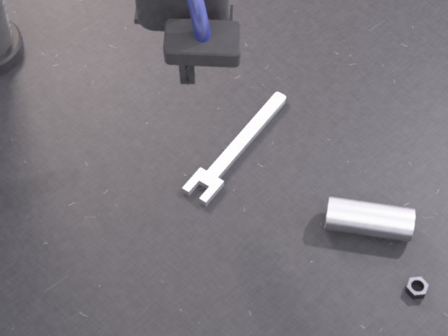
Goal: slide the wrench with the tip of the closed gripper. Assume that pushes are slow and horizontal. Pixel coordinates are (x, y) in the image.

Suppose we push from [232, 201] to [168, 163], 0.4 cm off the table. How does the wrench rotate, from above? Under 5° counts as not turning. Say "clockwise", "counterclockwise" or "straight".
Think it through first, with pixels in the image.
In the image, it goes mostly left.
The center of mass is at [235, 149].
The push's line passes below the center of mass.
Pushing left, below the center of mass, turns it clockwise.
Answer: clockwise
